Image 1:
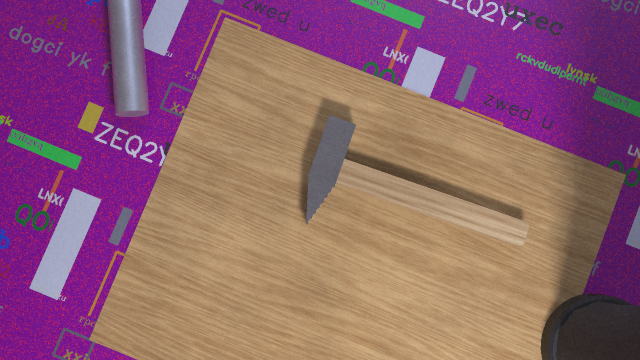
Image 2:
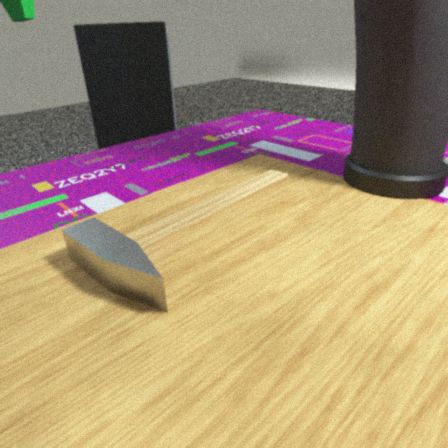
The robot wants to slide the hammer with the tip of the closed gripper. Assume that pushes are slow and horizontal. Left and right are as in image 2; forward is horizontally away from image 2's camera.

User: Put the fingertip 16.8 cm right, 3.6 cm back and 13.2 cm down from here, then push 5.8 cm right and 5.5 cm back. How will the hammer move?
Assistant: It slides, and turns clockwise by about 30° (seen from above).
